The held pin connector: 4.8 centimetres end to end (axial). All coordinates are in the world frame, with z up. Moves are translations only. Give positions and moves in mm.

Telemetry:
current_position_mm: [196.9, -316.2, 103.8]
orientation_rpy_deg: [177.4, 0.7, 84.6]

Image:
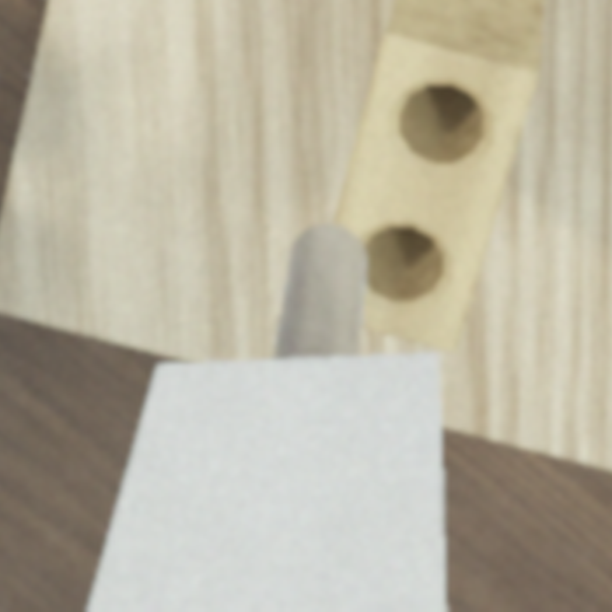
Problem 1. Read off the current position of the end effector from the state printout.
[196.9, -316.2, 103.8]
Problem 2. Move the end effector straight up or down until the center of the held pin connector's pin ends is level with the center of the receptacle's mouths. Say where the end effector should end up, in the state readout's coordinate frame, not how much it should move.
[196.9, -316.2, 82.5]
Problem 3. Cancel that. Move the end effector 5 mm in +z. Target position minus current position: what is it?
[0.0, 0.0, 5.0]
